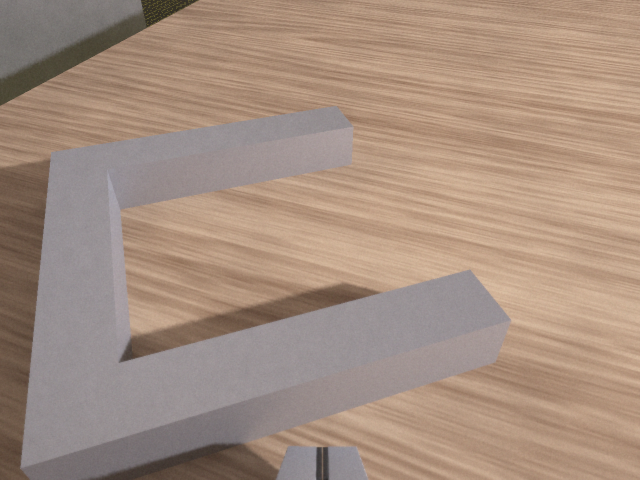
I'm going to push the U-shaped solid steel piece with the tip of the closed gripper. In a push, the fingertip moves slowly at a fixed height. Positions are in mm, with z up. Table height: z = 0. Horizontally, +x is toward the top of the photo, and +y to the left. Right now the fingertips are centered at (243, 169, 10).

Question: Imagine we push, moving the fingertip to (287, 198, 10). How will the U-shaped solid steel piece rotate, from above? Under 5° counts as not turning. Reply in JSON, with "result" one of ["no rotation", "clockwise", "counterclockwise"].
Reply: {"result": "no rotation"}
